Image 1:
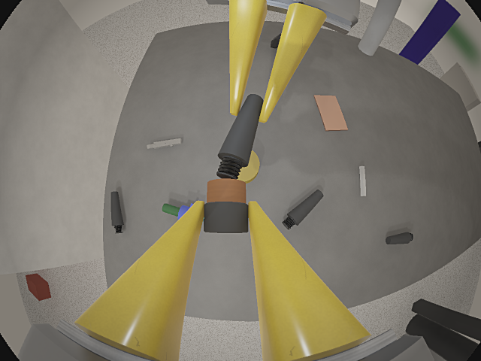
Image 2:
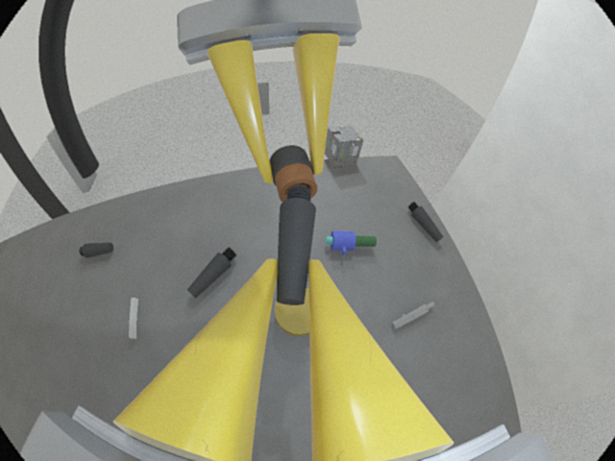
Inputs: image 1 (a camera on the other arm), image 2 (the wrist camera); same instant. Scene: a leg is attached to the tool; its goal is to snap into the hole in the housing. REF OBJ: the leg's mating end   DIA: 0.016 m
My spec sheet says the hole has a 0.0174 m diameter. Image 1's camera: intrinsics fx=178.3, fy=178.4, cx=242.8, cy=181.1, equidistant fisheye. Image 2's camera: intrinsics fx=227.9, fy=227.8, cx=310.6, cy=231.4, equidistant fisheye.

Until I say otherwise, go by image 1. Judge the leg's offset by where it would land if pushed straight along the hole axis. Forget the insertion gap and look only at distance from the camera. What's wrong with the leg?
Too close to the camera.
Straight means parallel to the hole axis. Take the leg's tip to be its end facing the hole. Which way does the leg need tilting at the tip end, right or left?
Right
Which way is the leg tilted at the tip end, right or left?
Left
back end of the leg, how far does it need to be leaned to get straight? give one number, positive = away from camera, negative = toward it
+2.5°
